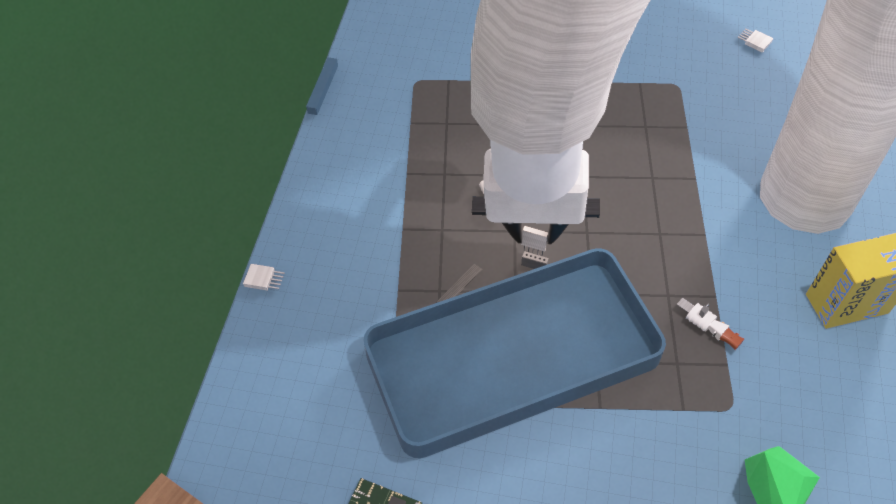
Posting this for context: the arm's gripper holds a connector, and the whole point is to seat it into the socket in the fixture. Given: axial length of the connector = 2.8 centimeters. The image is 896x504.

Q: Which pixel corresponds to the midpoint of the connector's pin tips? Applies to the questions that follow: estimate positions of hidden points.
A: (532, 252)

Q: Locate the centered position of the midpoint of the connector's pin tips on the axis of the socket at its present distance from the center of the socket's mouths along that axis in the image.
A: (535, 253)

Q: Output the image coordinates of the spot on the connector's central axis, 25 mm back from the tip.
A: (535, 233)

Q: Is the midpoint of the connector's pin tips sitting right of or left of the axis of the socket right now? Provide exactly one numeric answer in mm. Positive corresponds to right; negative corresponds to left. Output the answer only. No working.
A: -2.3

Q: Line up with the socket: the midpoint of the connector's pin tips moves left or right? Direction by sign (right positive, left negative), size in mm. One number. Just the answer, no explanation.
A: 2.3

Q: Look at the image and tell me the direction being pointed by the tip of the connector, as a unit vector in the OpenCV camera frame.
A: [0.00, 0.58, 0.82]

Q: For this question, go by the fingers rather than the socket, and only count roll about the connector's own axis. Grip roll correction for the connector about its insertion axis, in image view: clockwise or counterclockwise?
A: counterclockwise

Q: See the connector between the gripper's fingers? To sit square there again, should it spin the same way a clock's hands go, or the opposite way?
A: It should spin the opposite way to a clock's hands, by 16°.

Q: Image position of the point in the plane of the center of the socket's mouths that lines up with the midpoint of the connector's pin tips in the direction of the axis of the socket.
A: (532, 256)

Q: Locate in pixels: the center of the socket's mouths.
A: (535, 257)

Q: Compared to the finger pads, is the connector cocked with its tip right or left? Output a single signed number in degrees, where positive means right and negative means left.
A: -3

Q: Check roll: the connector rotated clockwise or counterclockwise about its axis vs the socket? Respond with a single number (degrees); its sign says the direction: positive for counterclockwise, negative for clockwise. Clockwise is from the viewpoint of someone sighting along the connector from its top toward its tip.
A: 0

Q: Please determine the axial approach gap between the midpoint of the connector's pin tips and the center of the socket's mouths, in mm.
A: 5.0 mm
